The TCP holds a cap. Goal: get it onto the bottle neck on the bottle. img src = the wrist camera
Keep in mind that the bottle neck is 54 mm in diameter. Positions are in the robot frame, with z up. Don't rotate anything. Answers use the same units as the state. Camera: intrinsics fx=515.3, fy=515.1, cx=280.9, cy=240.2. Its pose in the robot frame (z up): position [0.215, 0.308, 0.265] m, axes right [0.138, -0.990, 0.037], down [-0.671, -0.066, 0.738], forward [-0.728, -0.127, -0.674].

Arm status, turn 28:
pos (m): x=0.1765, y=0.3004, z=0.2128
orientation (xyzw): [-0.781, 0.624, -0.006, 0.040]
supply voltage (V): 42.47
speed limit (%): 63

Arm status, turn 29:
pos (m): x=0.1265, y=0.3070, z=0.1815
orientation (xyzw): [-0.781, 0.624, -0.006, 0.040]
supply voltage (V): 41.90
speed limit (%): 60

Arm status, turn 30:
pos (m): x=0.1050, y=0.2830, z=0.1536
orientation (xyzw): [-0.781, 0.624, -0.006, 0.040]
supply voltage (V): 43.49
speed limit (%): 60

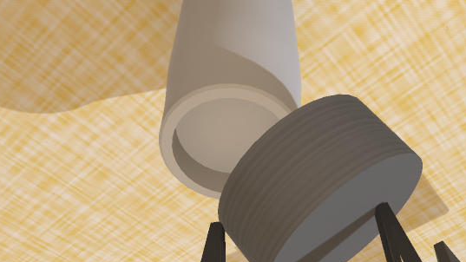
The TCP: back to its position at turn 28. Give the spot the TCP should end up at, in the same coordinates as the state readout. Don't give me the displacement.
x=0.1765, y=0.3004, z=0.2128

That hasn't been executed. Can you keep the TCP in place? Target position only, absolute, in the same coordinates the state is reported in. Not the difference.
x=0.1050, y=0.2830, z=0.1536

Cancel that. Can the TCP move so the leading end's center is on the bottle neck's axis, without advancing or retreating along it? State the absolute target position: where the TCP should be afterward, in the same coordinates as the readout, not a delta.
x=0.0892, y=0.3027, z=0.1536
